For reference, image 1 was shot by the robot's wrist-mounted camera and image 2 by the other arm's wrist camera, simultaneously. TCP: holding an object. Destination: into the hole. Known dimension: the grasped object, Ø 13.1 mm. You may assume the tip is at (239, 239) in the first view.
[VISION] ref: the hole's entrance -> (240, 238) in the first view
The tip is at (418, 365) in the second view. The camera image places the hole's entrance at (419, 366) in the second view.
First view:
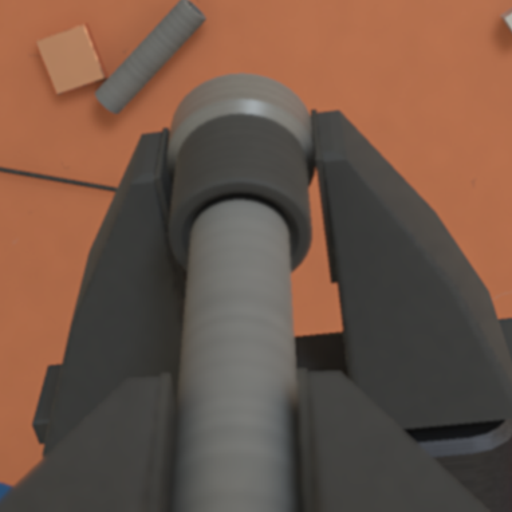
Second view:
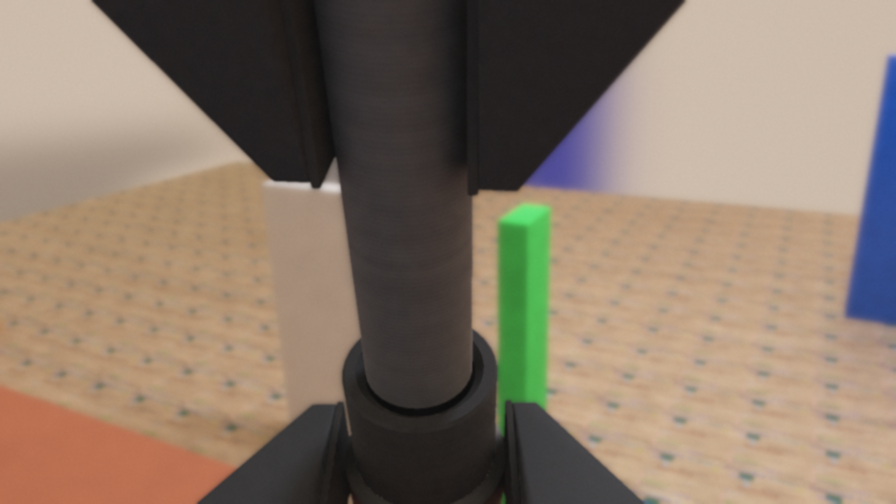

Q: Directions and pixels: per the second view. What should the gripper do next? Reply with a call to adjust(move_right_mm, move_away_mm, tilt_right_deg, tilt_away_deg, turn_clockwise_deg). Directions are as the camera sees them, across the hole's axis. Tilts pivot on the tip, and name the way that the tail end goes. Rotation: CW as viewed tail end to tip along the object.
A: adjust(0.1, 0.0, 0, 0, 0)
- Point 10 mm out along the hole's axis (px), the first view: (239, 289)
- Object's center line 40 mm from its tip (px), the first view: (236, 501)
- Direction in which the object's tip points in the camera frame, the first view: [-0.01, -0.59, 0.81]
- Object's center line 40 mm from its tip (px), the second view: (398, 52)
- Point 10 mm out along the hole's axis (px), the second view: (415, 306)
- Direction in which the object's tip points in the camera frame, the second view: [0.02, 0.78, 0.62]
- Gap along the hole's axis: 0 mm
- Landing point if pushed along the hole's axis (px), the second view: (418, 366)
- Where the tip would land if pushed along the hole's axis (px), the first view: (239, 238)
